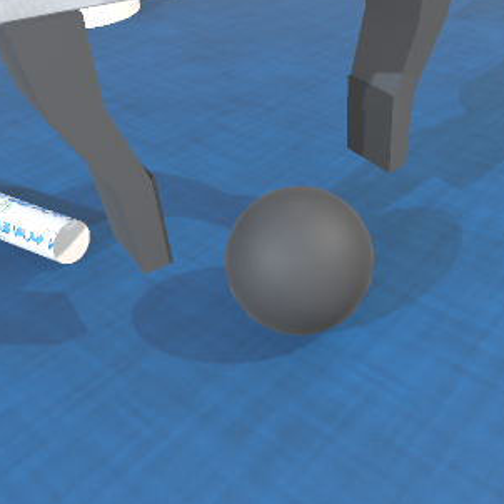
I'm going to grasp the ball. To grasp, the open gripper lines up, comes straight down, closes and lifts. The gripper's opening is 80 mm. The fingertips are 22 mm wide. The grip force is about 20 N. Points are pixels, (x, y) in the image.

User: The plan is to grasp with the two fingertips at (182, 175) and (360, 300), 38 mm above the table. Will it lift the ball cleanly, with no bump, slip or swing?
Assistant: No.
